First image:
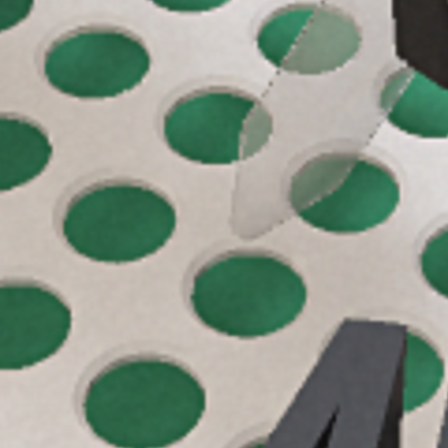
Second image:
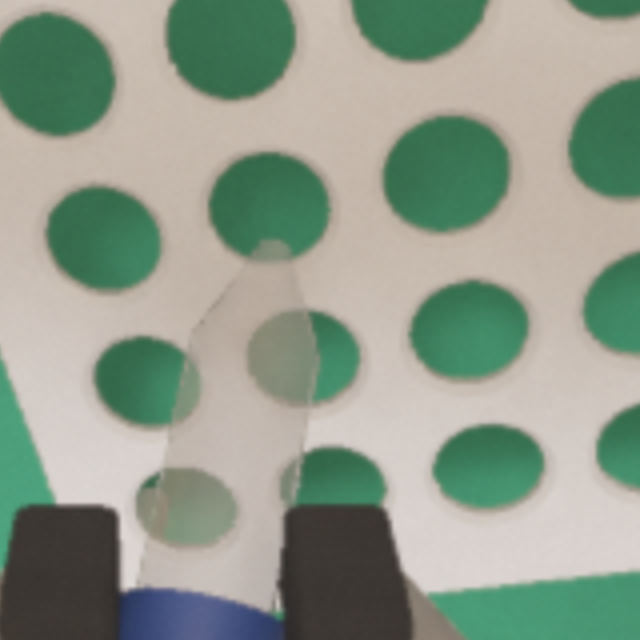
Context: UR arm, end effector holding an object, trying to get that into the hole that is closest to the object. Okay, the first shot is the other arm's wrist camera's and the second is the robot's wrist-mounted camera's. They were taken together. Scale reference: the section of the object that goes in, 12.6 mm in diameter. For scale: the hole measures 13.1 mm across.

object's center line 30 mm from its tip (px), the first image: [380, 18]
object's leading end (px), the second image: [274, 248]
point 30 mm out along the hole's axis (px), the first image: [245, 99]
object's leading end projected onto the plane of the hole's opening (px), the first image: [242, 280]
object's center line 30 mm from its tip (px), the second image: [218, 531]
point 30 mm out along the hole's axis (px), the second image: [248, 357]
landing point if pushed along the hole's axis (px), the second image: [278, 215]
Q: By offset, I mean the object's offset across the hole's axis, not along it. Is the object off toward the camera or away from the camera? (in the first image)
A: away from the camera
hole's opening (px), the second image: [268, 215]
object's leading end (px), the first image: [241, 232]
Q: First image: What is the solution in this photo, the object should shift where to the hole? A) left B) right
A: B
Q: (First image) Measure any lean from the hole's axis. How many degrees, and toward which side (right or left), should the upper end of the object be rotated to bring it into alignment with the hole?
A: 30.3° to the left
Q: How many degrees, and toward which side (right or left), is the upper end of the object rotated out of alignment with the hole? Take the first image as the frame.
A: 30.3° to the right
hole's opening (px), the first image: [249, 285]
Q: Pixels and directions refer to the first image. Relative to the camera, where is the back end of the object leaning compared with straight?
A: Away from the camera
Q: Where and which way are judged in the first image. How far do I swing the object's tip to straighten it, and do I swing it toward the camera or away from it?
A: 17.7°, away from the camera
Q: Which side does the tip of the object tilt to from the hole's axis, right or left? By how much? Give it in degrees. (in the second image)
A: right, 3.3°
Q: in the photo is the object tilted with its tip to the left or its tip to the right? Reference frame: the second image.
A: right
